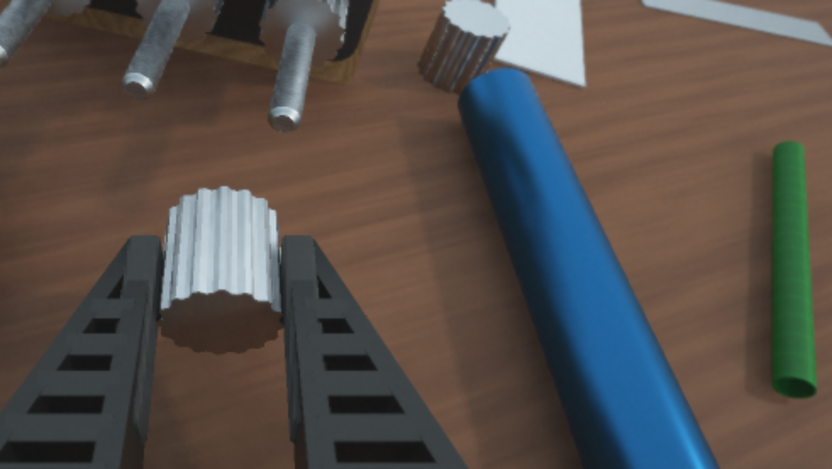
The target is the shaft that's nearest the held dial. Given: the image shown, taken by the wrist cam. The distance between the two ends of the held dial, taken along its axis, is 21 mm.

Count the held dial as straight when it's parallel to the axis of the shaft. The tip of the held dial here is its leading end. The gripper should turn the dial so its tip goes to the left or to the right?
So the tip goes to the right.

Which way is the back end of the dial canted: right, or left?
It's canted right.

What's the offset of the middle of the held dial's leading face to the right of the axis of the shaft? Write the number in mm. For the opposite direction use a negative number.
-7.1

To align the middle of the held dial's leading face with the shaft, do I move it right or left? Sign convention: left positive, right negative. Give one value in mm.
-7.1

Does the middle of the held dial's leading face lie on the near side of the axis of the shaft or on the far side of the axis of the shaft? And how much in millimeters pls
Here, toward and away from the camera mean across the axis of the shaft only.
4.7 mm to the far side

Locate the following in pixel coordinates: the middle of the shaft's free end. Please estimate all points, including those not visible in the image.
[283, 123]

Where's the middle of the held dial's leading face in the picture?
[222, 224]

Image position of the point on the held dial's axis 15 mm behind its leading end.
[221, 293]

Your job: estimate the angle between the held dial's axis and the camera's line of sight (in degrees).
51

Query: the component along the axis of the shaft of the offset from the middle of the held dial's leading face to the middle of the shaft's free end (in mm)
25.5

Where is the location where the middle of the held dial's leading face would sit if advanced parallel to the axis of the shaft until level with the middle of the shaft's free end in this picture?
[246, 132]

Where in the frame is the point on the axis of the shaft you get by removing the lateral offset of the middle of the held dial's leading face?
[264, 217]
